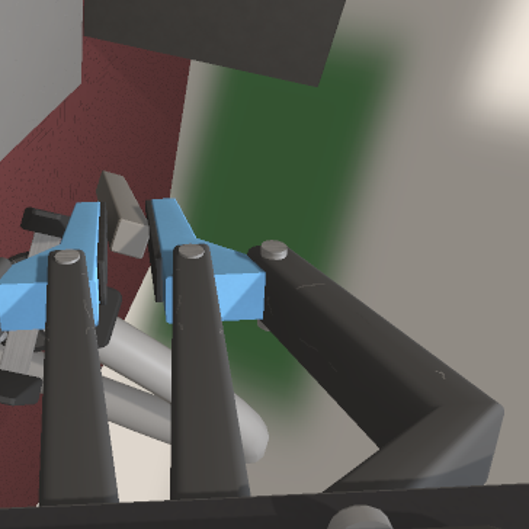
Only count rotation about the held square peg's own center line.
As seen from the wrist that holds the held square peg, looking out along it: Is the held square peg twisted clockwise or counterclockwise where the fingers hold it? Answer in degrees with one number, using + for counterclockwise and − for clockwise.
-20

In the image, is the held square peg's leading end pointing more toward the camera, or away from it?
Away

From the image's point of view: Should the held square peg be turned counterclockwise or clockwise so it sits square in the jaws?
Counterclockwise

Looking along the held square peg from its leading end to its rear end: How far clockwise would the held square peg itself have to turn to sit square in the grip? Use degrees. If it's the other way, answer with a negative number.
+20
